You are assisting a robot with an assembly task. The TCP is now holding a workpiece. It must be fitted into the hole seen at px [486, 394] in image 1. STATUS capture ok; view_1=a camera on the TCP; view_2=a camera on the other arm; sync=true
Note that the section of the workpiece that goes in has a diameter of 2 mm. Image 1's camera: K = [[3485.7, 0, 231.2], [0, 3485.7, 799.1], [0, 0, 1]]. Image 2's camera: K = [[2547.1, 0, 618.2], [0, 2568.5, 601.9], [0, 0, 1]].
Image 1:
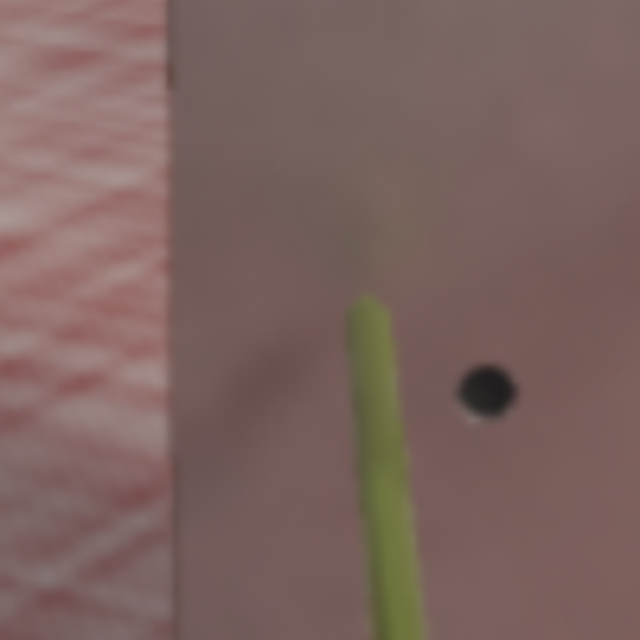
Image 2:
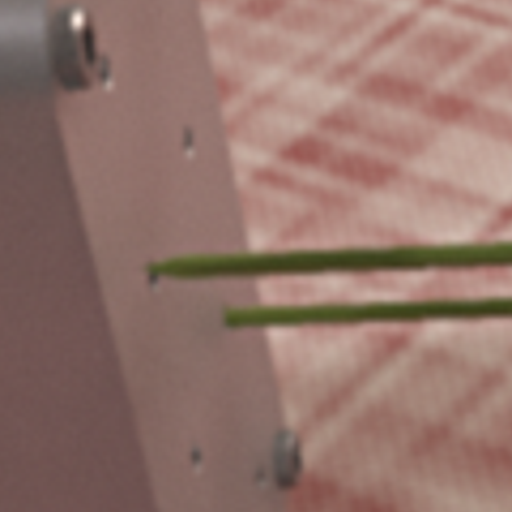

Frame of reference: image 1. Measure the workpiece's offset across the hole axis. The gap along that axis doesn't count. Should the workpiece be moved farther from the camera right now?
Yes
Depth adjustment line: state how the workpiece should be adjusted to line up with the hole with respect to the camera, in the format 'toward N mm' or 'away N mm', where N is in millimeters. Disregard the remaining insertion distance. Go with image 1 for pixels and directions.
away 5.5 mm
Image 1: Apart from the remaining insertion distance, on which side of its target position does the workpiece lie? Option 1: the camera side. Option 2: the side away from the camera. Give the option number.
1
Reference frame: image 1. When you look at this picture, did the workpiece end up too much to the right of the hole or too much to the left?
left
